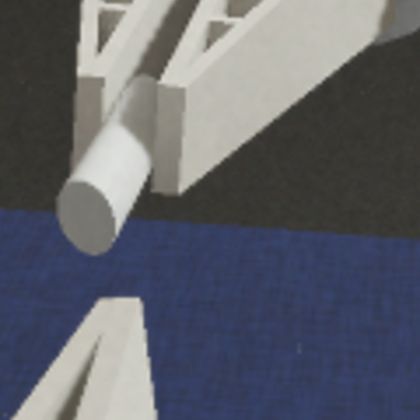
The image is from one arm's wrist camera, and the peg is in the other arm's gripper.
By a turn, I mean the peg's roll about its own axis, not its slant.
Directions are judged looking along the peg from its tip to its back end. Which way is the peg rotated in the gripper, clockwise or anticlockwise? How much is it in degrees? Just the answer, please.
anticlockwise, 23°
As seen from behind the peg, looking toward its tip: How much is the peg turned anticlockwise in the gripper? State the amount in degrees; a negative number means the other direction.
-23
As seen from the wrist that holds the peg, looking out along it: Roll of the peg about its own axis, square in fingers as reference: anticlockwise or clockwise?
clockwise
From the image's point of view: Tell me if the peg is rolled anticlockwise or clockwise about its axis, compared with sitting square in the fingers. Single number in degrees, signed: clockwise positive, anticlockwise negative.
-23
